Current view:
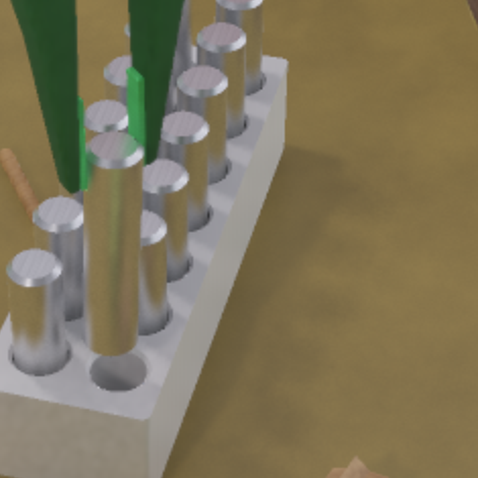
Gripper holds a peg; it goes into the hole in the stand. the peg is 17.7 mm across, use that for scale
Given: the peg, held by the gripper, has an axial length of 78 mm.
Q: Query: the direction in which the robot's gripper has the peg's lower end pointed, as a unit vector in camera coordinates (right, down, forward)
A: [0.06, 0.75, 0.66]

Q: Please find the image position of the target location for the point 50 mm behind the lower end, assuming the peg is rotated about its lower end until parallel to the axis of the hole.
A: [106, 223]

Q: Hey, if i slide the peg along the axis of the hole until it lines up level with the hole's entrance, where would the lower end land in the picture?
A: [111, 376]

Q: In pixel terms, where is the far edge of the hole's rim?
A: [117, 348]

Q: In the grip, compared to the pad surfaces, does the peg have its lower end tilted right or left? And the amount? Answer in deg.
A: Left, 3°

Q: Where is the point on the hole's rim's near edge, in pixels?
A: [119, 388]

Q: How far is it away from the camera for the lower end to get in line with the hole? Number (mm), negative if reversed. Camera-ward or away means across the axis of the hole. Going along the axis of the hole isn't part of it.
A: 3.5

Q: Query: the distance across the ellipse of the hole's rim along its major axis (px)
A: 57 px

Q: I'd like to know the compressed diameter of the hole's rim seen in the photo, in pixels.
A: 40 px

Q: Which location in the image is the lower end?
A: [110, 341]

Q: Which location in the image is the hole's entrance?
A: [118, 368]

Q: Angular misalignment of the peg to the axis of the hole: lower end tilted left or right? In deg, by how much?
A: Left, 2°

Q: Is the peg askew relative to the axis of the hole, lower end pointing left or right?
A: Left

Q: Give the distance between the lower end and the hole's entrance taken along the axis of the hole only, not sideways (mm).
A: 15.8 mm
